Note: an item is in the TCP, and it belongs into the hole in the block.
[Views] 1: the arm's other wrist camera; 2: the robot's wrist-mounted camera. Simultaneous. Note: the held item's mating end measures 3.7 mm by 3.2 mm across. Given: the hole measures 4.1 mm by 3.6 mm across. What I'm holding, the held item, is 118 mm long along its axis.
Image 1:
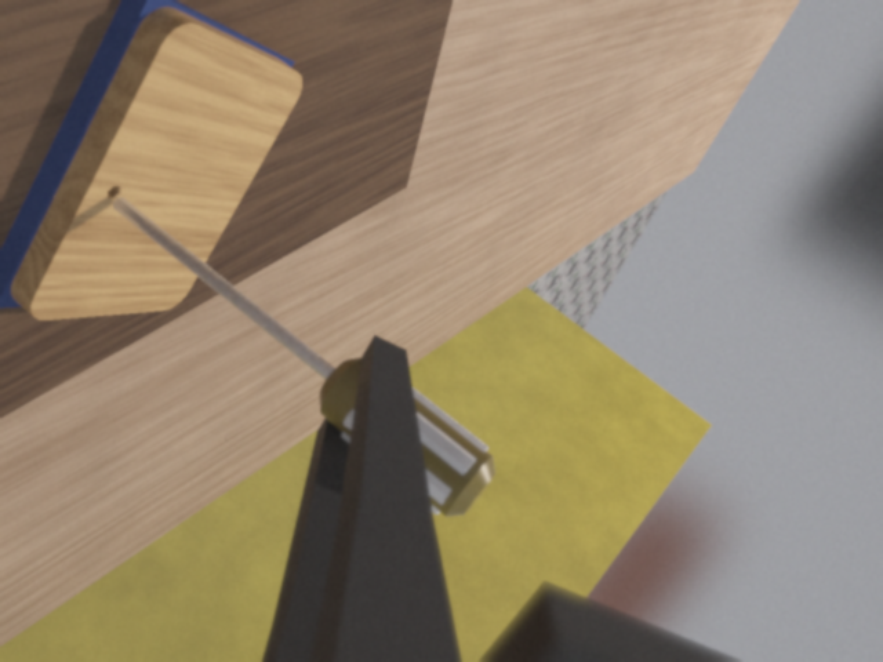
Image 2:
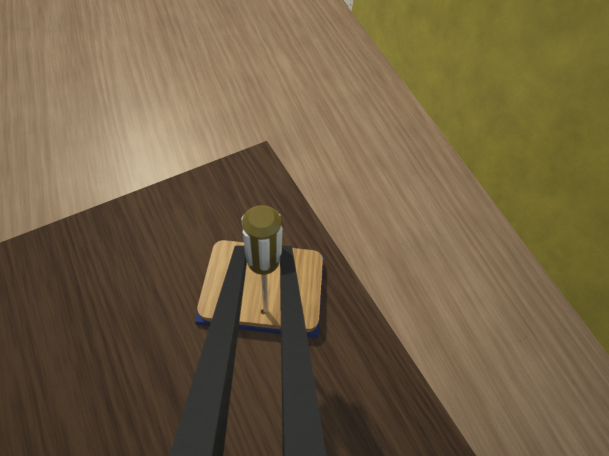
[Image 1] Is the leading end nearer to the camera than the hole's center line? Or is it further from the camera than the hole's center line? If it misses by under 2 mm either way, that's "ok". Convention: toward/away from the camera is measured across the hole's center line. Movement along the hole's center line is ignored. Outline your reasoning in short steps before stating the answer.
Image 1: leading end at [117, 202], hole at [114, 192]
Image 2: leading end at [265, 310], hole at [263, 311]
Let g be the gap along the axis, d the offset away from image 1's camera, and s the offset downward in image 1
s ≈ 1.4 mm
In image 1 it looks 2.1 mm out along the axis: 0.81 g + 0.58 d = 2.1
In image 2 it looks 1.8 mm across the axis (right is positive): 0.56 d + 0.83 s = 1.8
Solving: g = 1.8 mm, d = 1.1 mm
Answer: ok

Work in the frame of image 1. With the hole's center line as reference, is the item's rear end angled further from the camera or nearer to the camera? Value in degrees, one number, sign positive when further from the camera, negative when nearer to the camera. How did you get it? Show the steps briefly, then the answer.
Leading end at [117, 202]
50 mm back along its center line: [260, 317]
If it were straight, that would be at [260, 317]
The difference has a component of 0.0 px further from the camera
At about 1.65 px/mm, that's 0.0 / 1.65 = 0.0 mm
Its rear end leans asin(0.0 / 50) = 0° that way
Answer: 0

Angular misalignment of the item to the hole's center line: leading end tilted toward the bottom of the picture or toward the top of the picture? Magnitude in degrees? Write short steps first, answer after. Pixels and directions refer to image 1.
Leading end at [117, 202]
50 mm back along its center line: [260, 317]
If it were straight, that would be at [260, 317]
The difference has a component of 0.0 px toward the top of the picture
At about 4.16 px/mm, that's 0.0 / 4.16 = 0.0 mm
Its rear end leans asin(0.0 / 50) = 0° that way
Answer: 0 degrees

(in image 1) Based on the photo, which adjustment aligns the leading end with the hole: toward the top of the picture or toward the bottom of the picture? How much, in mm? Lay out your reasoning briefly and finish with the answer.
Leading end at [117, 202], hole at [114, 192]
Gap along the axis ≈ 1.8 mm
Pushed straight in, it lands at [112, 198]
Its miss has a component of 5.4 px toward the bottom of the picture
Scale that way ≈ 3.95 px/mm
Offset = 5.4 / 3.95 = 1.4 mm
Answer: 1.4 mm up

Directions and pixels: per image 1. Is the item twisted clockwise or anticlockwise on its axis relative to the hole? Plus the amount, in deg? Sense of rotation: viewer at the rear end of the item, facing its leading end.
Unclear from this view: somewhere between 4 degrees clockwise and 31 degrees anticlockwise. A closer look or another angle would help.
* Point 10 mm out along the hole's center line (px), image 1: [141, 214]
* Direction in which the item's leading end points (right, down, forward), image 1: [-0.78, -0.59, 0.21]
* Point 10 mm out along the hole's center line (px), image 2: [263, 306]
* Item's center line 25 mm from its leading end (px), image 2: [265, 297]
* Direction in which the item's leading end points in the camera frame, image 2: [-0.07, 0.54, 0.84]
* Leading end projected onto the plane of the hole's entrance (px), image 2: [265, 311]

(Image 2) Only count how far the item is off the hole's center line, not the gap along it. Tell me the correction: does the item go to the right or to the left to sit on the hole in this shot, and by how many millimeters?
To the left, 1.8 millimeters

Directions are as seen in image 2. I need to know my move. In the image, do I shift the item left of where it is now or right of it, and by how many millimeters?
Left of it, 1.8 mm
